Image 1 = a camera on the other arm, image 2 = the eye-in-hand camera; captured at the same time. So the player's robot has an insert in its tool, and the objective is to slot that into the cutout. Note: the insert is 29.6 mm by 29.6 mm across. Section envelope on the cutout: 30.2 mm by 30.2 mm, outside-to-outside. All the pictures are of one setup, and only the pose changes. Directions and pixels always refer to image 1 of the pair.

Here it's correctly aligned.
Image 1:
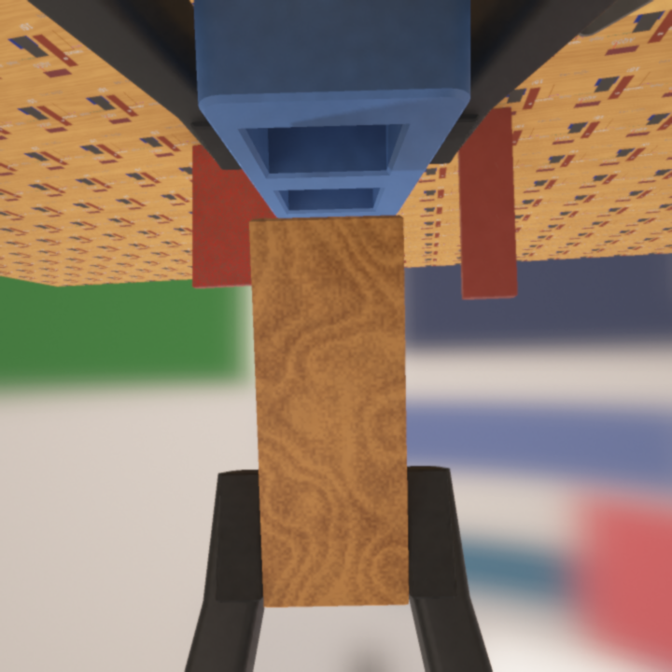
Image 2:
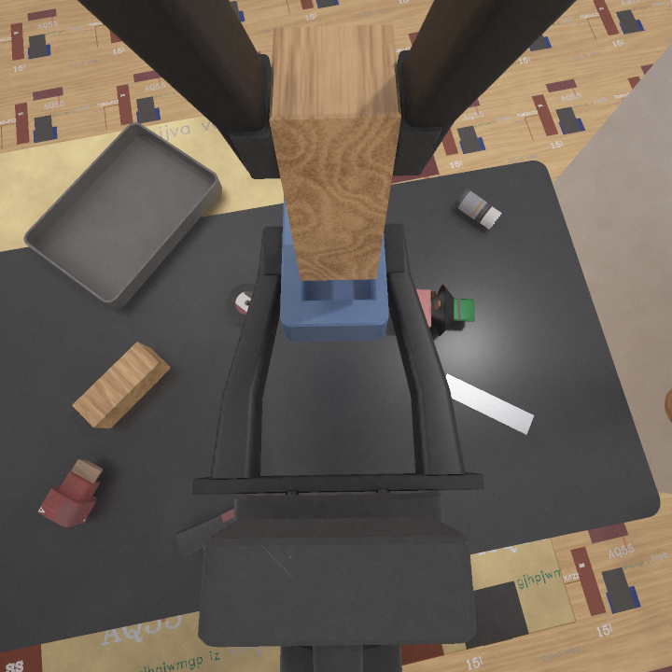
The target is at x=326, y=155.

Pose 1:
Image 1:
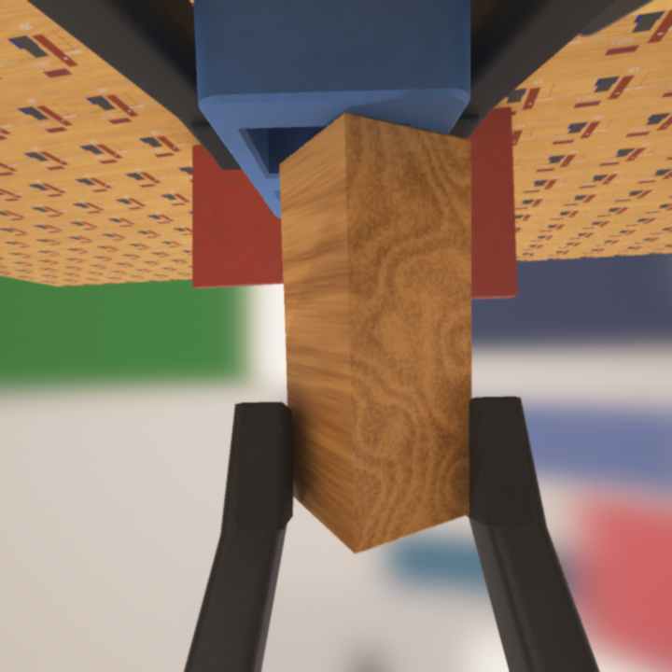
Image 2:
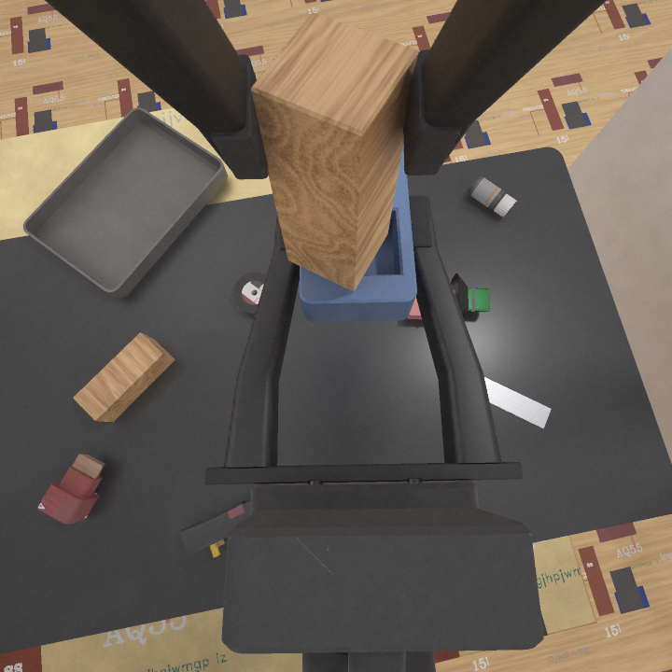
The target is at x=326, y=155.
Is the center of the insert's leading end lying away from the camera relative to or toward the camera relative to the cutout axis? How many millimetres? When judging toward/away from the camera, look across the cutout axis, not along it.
toward, 2.9 mm

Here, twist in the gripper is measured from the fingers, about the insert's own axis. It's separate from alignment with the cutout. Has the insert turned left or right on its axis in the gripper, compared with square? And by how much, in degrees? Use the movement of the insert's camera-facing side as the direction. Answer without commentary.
right, 29 degrees

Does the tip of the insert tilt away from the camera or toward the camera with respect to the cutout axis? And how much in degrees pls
0 degrees

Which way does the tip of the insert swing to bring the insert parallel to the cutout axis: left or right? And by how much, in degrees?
0 degrees

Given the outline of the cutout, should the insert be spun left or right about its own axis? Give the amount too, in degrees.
left, 29 degrees

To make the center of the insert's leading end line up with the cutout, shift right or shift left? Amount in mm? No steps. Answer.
left, 9.4 mm

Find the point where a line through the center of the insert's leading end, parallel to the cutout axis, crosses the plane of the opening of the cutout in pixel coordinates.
x=369, y=149

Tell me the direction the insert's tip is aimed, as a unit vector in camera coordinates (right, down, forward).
[-0.02, -1.00, -0.07]

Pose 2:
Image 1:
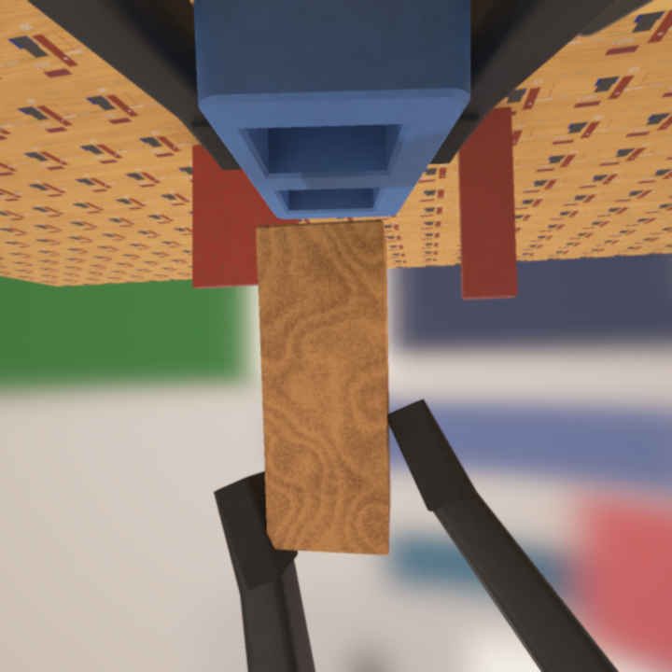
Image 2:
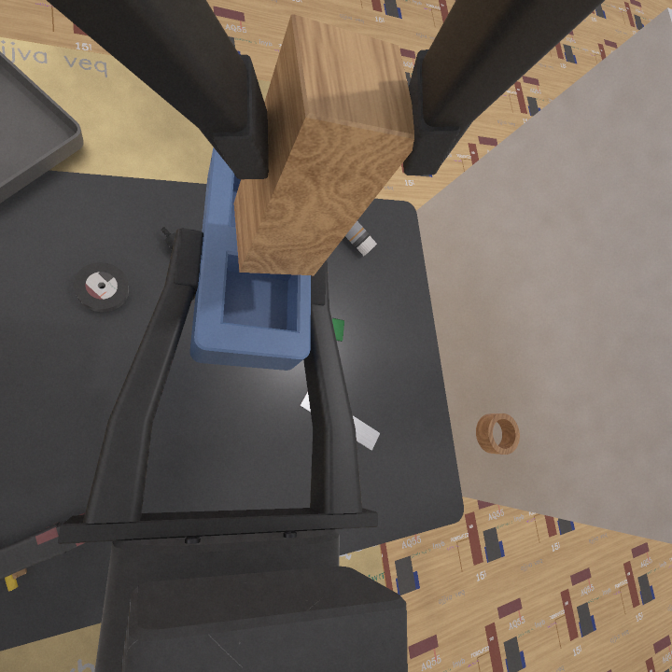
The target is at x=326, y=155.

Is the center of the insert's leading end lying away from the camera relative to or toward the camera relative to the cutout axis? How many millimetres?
away, 16.2 mm

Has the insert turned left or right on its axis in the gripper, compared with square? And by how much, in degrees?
left, 7 degrees

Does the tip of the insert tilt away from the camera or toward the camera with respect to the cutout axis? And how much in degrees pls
0 degrees

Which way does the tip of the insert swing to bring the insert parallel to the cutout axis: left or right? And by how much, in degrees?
0 degrees

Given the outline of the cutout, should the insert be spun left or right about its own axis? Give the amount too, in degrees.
right, 8 degrees

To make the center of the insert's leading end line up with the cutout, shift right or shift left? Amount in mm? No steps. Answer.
0.0 mm

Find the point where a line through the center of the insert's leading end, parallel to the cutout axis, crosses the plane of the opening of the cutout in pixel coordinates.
x=326, y=177

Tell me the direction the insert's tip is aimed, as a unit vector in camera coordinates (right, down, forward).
[-0.02, -1.00, -0.07]

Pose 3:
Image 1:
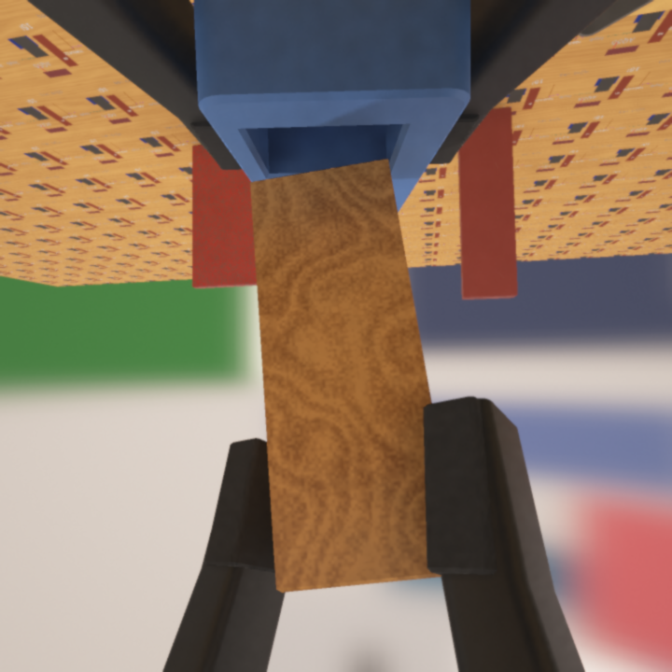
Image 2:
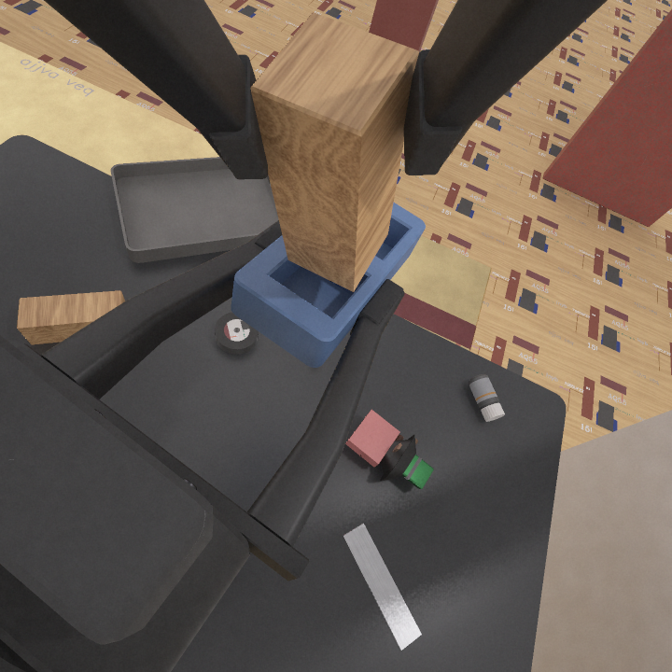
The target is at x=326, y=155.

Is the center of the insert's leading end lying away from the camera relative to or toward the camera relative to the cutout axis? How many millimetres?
away, 8.6 mm

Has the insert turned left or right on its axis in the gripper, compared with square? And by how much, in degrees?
right, 30 degrees

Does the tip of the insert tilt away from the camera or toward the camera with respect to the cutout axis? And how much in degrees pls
away, 21 degrees

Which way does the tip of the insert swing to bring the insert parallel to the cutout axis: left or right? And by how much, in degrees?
right, 5 degrees

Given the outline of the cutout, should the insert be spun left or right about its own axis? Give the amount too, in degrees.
right, 5 degrees

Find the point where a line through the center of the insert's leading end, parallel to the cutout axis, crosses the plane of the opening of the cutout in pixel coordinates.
x=326, y=168

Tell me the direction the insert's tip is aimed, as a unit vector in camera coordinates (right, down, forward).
[-0.11, -0.95, 0.30]
